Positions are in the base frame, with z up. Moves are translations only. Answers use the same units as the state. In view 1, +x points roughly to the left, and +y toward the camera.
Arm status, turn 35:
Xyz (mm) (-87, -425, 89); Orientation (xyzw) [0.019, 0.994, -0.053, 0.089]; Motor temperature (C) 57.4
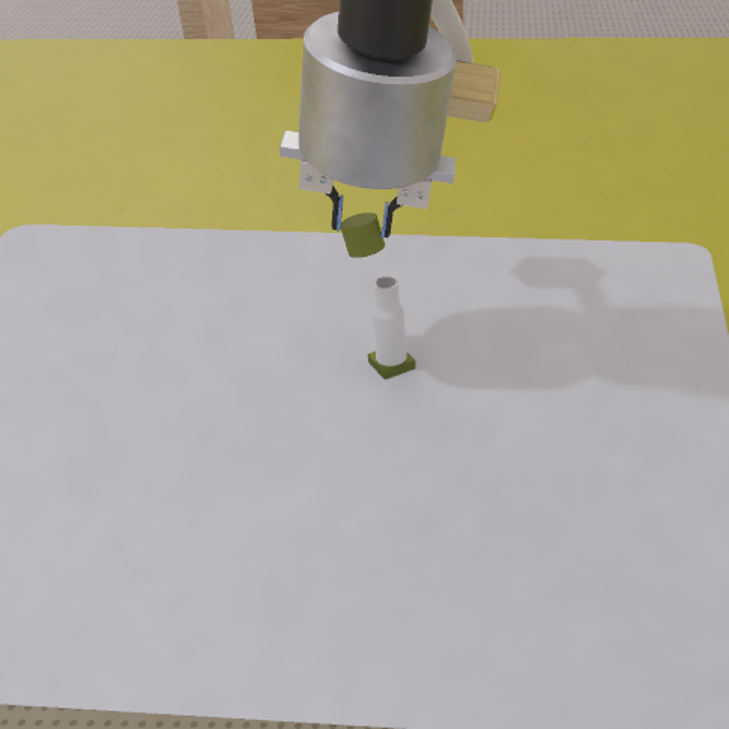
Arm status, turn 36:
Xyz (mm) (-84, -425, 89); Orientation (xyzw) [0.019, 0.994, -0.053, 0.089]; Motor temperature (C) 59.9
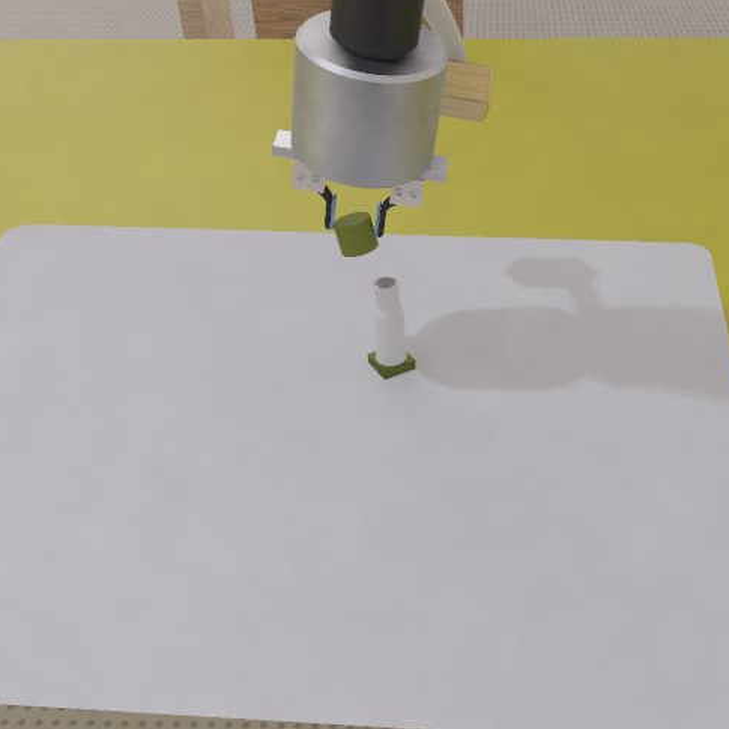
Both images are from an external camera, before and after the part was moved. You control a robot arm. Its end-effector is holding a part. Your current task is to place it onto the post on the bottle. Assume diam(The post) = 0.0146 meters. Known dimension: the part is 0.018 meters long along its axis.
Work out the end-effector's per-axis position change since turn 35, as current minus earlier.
(3, 0, 0)
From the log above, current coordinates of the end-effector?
(-84, -425, 89)
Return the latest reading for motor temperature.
59.9 C
